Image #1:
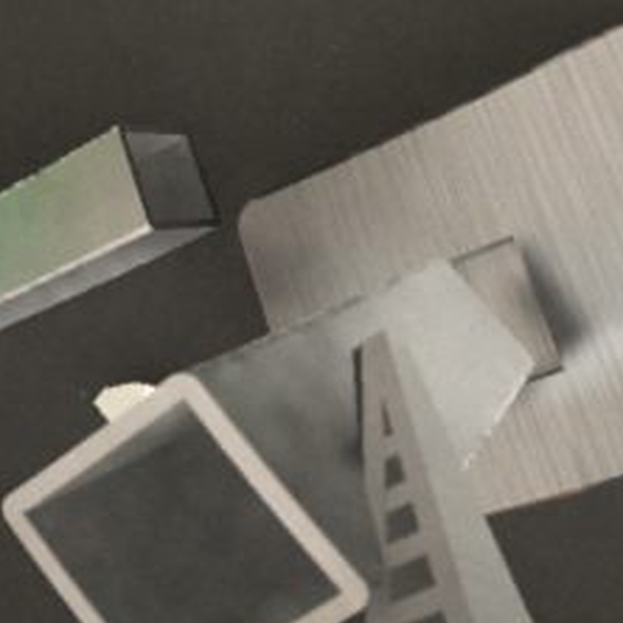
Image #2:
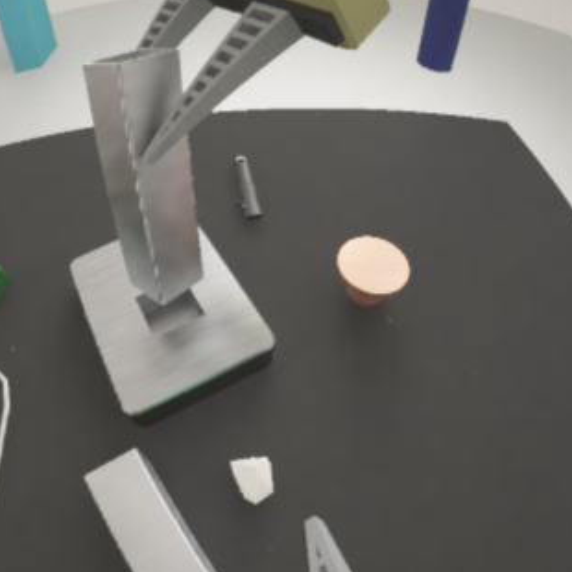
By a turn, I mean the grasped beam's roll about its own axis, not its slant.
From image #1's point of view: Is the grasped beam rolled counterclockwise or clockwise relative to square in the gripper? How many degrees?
7.2 deg counterclockwise

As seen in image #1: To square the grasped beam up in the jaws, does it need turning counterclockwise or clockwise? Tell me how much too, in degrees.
7.2 deg clockwise

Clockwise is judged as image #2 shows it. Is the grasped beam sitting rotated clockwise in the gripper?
No

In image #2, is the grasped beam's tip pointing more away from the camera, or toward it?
Away

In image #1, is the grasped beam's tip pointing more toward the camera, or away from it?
Away
